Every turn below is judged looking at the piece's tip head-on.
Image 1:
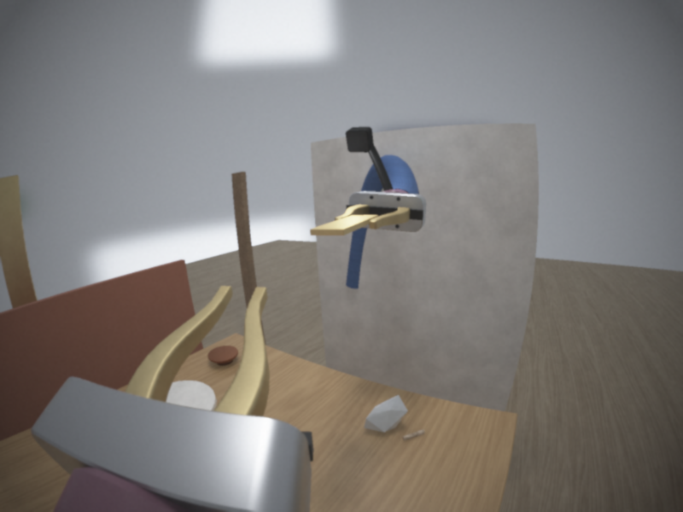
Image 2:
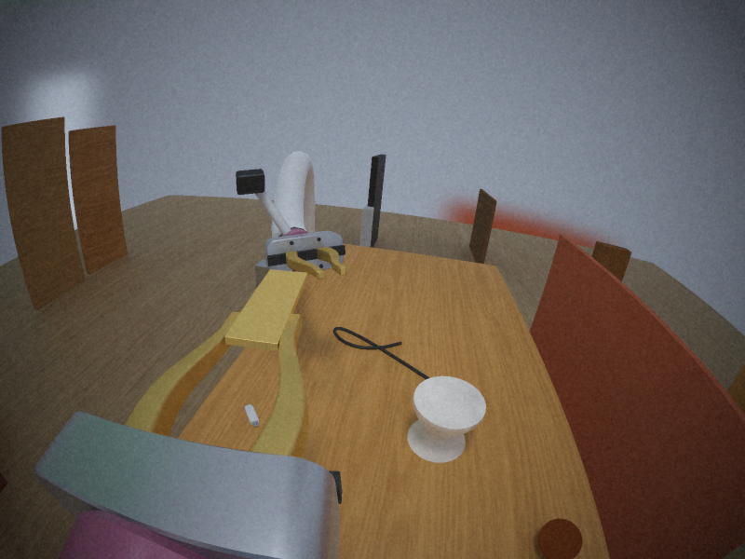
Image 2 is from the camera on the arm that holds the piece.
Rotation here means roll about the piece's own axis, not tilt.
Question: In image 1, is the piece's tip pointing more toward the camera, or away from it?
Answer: Toward
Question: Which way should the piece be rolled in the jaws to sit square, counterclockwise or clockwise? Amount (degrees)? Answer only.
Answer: Clockwise, 5°
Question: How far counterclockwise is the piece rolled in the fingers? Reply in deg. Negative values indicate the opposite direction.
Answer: 5
